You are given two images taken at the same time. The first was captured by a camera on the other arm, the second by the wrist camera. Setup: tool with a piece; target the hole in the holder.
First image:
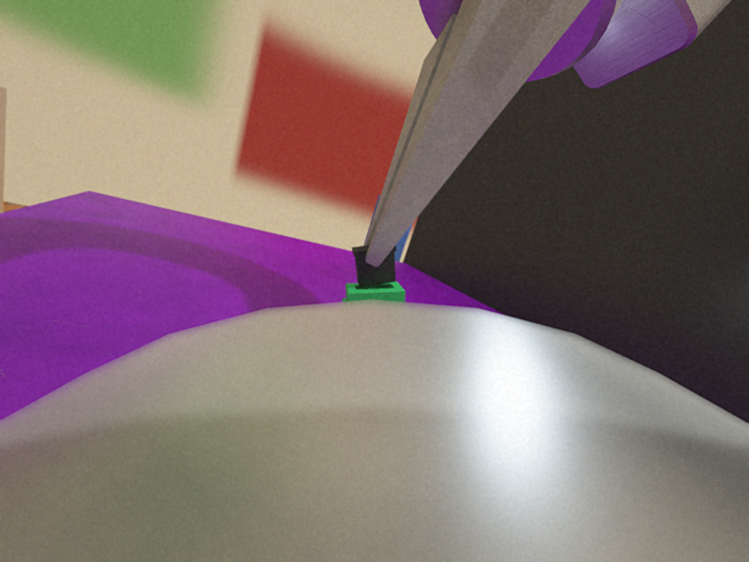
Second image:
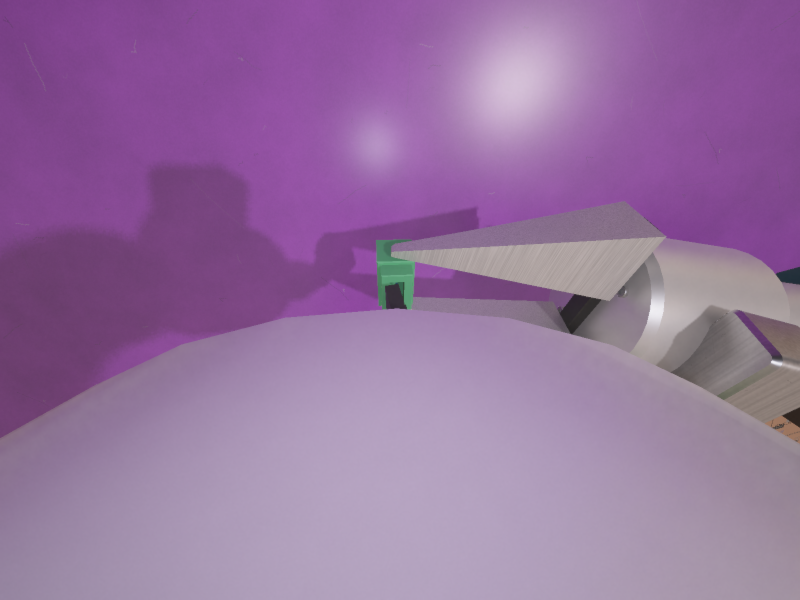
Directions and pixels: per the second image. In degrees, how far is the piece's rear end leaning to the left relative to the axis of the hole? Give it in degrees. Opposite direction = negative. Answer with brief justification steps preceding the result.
Leading end at (392, 296)
10 mm back along its center line: (397, 315)
If it were straight, that would be at (393, 314)
The difference has a component of 3.7 px to the right
At about 2.55 px/mm, that's 3.7 / 2.55 = 1.5 mm
Its rear end leans asin(1.5 / 10) = 9° that way, so its leading end points to the left
Final answer: -9
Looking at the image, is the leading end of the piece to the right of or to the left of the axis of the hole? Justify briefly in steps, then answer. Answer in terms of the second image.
Leading end at (392, 296), hole at (396, 296)
Gap along the axis ≈ 1.3 mm
Pushed straight in, it lands at (391, 294)
Its miss has a component of 4.9 px to the left
Scale that way ≈ 2.39 px/mm
Offset = 4.9 / 2.39 = 2.1 mm
Final answer: Left
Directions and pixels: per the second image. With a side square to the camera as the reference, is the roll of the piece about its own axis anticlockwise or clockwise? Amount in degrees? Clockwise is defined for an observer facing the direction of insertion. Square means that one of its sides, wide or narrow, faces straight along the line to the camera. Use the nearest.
9° clockwise
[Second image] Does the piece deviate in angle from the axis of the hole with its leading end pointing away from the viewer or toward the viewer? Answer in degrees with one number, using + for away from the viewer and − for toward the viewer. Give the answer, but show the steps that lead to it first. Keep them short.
If it were straight, the piece would be seen about 43° from end-on
It's seen about 50° from end-on
Its rear end leans 50 - 43 = 7° away from the viewer, so its leading end points toward the viewer
Final answer: -7
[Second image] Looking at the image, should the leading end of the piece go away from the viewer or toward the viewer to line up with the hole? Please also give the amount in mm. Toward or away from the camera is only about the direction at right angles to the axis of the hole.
1.3 mm away
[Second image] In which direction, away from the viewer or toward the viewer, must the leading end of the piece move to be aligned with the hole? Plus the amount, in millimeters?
1.3 mm away
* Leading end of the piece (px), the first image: (376, 282)
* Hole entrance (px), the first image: (374, 286)
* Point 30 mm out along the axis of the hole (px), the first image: (374, 210)
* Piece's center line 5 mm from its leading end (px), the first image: (375, 270)
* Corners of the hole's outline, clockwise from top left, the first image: (354, 285), (391, 283), (394, 288), (355, 289)
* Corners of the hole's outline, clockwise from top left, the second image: (389, 282), (404, 282), (403, 309), (389, 309)
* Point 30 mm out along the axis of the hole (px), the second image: (402, 354)
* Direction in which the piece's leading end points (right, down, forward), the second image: [-0.22, -0.75, 0.63]
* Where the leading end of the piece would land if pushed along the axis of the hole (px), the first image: (376, 285)
